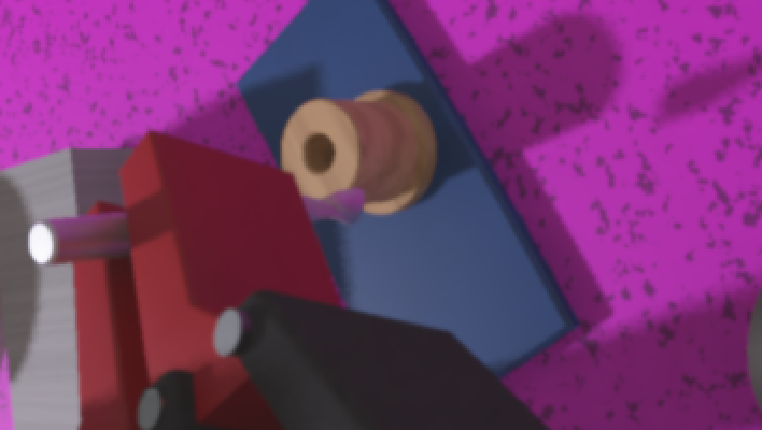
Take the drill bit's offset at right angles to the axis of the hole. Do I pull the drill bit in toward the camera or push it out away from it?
Push it out away from the camera, 11.1 mm.
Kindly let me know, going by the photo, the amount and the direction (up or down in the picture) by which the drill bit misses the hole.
Down, 9.1 mm
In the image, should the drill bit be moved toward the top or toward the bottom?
Top
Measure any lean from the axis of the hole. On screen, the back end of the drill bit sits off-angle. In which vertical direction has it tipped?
Down
